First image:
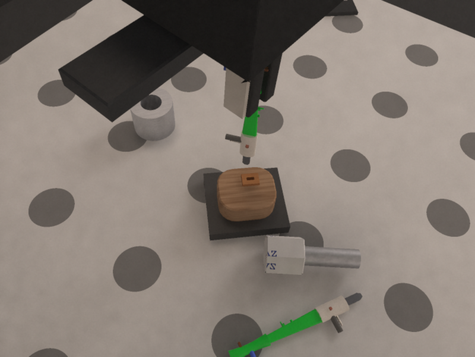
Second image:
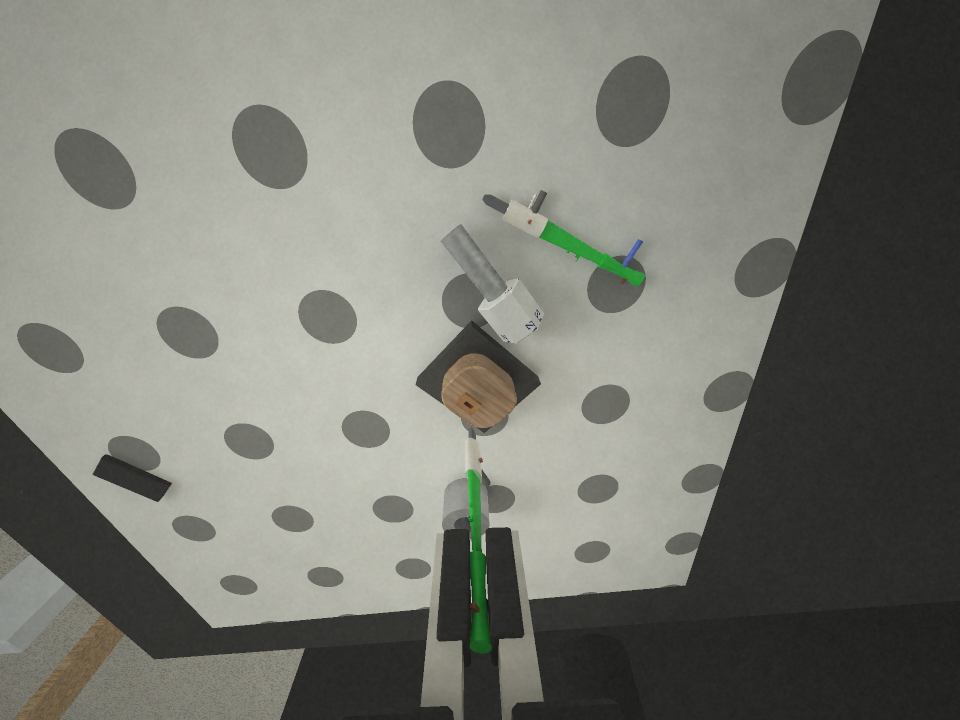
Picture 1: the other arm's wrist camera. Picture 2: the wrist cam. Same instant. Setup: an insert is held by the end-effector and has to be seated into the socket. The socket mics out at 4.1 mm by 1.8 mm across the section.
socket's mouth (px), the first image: (250, 178)
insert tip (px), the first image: (245, 164)
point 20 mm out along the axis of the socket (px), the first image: (253, 155)
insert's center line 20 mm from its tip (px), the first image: (248, 139)
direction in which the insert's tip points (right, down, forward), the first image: [-0.05, 0.53, 0.85]
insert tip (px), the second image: (471, 428)
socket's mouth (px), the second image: (468, 405)
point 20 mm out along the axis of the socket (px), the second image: (468, 437)
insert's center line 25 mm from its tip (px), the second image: (474, 478)
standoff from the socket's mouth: 11.4 mm
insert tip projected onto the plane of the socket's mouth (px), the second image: (471, 410)
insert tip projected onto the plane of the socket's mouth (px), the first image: (244, 176)

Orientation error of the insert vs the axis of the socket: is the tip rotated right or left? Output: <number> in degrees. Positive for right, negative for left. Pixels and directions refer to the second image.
-1

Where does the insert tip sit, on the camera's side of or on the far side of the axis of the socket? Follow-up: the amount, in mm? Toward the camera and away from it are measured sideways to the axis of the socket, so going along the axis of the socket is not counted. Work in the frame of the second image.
2.9 mm to the far side

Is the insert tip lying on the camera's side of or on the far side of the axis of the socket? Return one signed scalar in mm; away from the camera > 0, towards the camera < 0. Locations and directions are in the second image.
2.9

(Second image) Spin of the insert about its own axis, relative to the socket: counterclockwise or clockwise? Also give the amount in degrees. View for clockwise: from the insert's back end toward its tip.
Unclear from this view: somewhere between 39° clockwise and 6° clockwise. I'd look again from closer, or from another side.

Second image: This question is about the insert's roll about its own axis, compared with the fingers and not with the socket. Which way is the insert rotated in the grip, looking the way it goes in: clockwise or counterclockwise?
counterclockwise

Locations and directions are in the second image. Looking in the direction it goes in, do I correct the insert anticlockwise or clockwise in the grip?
clockwise
